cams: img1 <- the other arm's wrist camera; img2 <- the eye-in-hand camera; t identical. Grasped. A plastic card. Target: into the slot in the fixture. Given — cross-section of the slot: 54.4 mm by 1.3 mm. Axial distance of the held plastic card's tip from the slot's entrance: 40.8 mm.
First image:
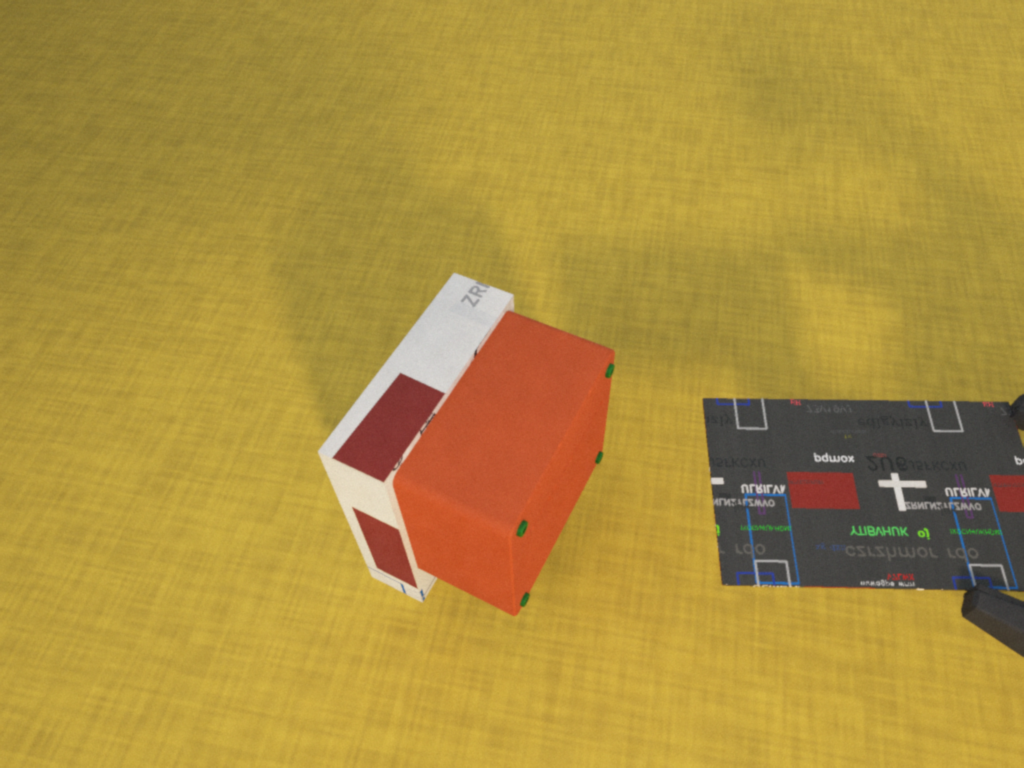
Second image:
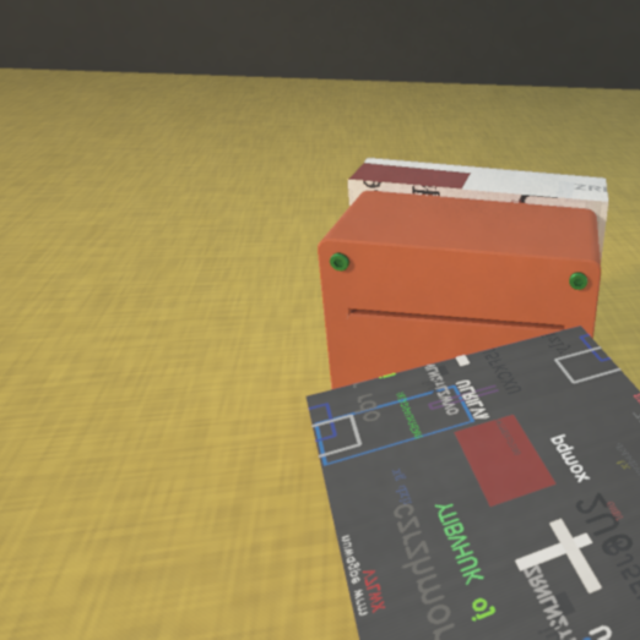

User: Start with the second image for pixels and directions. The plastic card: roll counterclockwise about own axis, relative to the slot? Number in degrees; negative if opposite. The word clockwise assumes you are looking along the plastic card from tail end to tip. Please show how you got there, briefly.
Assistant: Across its tip, its midline runs from (314, 395) to (574, 328)
Matched to the slot, that would run from (311, 383) to (573, 338)
So it's rolled about 6° counterclockwise
=> 6
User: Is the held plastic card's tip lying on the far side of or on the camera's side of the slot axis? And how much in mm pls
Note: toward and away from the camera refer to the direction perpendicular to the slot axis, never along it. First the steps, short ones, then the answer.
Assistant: The second image: tip at (453, 359), slot at (458, 320)
The first image: tip at (711, 486), slot at (564, 469)
Let g be the gap along the axis, d the offset away from the second image's camera, and s the offset to the right in the second image
s ≈ 1.5 mm
In the second image it looks 7.4 mm out along the axis: 0.52 g + 0.86 d - 0.01 s = 7.4
In the first image it looks 38.0 mm out along the axis: 0.98 g + 0.14 d + 0.13 s = 38.0
Solving: g = 40.9 mm, d = -16.1 mm
=> camera's side, 16.1 mm
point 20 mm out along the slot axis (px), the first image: (627, 496)
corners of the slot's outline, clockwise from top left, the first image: (600, 403), (600, 405), (524, 543), (524, 541)
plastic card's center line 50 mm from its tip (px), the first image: (899, 489)
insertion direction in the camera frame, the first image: [-0.89, -0.36, 0.29]
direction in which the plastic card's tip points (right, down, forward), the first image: [-1.00, -0.01, 0.04]
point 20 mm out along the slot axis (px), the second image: (444, 363)
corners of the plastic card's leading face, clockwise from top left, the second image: (313, 393), (574, 326), (574, 330), (314, 397)
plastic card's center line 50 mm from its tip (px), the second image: (563, 555)
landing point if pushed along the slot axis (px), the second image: (479, 268)
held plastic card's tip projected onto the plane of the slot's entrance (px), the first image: (574, 429)
